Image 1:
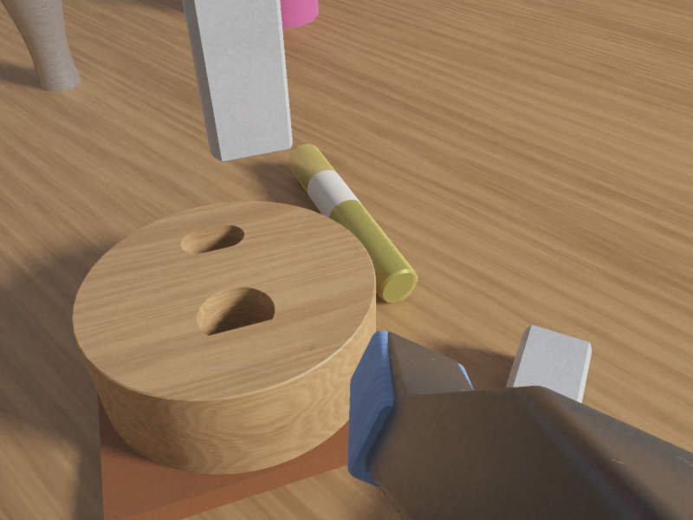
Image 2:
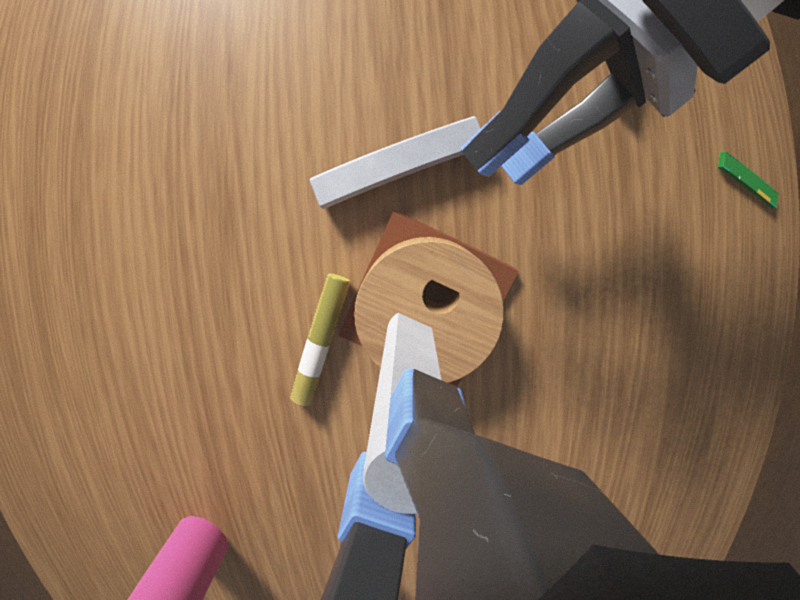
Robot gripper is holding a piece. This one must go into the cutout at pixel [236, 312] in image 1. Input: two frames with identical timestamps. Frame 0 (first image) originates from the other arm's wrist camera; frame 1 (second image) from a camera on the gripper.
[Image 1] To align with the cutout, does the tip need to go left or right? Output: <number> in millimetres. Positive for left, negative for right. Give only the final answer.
11
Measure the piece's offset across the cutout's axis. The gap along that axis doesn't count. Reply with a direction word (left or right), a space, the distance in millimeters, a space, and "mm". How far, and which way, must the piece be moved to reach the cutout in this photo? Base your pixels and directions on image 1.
left 11 mm
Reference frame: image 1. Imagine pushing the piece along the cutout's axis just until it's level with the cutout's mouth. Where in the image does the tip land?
(268, 270)
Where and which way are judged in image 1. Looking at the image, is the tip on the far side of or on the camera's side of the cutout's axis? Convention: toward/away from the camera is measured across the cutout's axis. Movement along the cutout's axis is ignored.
far side
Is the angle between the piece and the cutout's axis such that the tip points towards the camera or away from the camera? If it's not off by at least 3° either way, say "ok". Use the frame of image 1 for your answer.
ok
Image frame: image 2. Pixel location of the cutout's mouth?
(441, 295)
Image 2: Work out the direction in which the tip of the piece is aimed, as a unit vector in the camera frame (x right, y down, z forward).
[0.02, -0.23, 0.97]
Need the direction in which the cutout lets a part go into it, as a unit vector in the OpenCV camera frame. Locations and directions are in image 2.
[0.02, -0.23, 0.97]
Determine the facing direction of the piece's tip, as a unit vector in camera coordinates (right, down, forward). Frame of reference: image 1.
[0.03, 0.78, 0.63]
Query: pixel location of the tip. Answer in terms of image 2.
(409, 331)
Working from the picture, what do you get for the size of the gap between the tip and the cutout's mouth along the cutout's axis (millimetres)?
41
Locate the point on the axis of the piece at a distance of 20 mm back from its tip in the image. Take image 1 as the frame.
(240, 68)
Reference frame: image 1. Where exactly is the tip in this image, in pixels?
(251, 146)
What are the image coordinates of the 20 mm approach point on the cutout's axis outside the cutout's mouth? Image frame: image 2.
(444, 304)
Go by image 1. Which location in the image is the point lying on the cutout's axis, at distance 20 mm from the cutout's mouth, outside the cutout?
(225, 254)
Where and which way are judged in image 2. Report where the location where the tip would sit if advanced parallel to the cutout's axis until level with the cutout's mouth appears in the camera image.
(409, 309)
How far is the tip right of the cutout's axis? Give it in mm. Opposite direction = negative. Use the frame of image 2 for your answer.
-18
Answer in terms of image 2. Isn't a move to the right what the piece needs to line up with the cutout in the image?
Yes
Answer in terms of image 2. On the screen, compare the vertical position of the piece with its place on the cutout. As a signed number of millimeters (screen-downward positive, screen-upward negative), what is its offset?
+8 mm
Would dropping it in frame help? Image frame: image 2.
No
